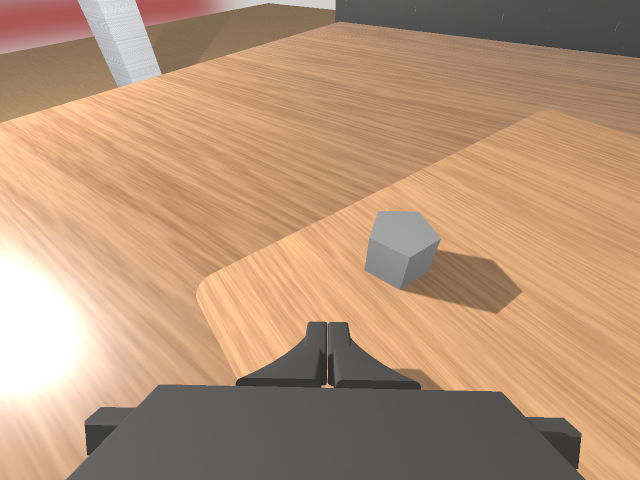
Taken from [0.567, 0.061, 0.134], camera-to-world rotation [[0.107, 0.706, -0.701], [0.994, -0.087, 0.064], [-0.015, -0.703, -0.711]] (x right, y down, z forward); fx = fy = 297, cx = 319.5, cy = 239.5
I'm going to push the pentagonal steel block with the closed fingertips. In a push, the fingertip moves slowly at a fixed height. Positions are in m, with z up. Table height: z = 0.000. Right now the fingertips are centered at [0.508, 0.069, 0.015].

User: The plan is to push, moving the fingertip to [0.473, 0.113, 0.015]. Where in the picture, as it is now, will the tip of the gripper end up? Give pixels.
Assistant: [404, 263]

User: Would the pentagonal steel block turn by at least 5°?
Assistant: Yes.

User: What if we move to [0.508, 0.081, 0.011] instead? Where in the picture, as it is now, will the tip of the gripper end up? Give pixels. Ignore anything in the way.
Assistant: [355, 337]

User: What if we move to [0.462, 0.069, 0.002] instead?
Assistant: [317, 271]

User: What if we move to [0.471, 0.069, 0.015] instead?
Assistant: [318, 267]
